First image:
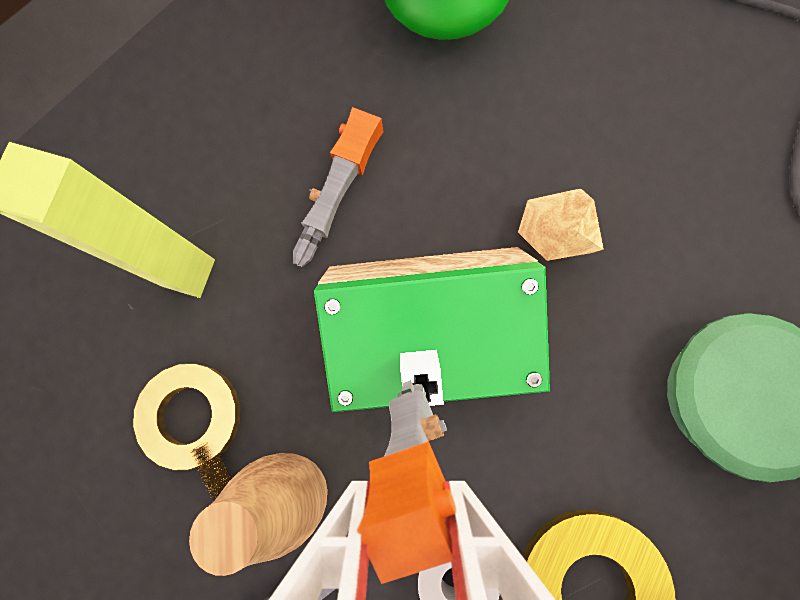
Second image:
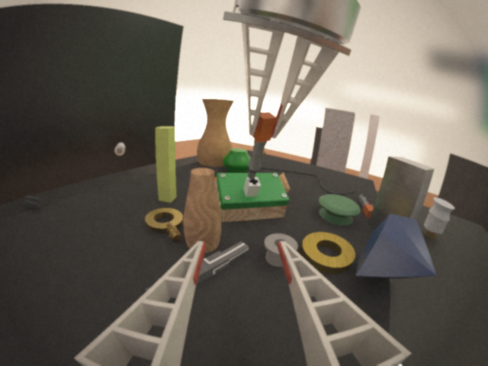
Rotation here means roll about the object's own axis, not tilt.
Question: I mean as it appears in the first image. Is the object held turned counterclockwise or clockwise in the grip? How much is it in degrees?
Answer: 22 deg counterclockwise

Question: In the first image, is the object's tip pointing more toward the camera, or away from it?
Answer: Away

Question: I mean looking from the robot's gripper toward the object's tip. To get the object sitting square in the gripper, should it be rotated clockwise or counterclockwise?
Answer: Clockwise

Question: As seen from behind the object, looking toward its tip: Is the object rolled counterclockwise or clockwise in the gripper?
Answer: Counterclockwise

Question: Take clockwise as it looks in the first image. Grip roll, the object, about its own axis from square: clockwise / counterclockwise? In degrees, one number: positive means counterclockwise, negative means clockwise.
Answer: 22
